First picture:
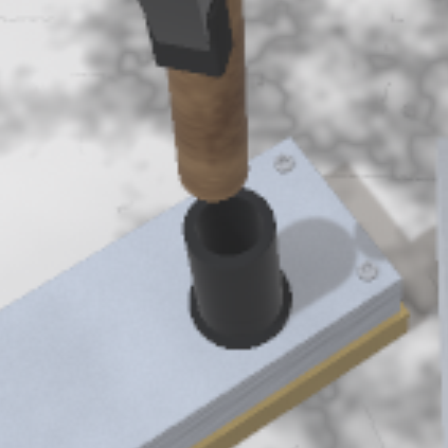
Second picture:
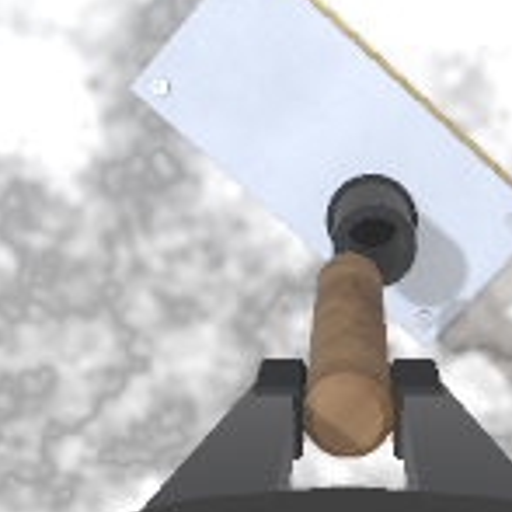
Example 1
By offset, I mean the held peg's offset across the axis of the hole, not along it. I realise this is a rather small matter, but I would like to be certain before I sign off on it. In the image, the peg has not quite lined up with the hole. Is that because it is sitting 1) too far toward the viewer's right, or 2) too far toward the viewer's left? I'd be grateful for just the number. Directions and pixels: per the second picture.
2

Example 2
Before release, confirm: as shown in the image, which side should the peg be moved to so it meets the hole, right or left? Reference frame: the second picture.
Right

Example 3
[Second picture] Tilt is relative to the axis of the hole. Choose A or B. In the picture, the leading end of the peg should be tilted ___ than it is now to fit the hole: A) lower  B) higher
A

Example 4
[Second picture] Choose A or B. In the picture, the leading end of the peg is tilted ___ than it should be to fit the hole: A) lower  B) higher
B
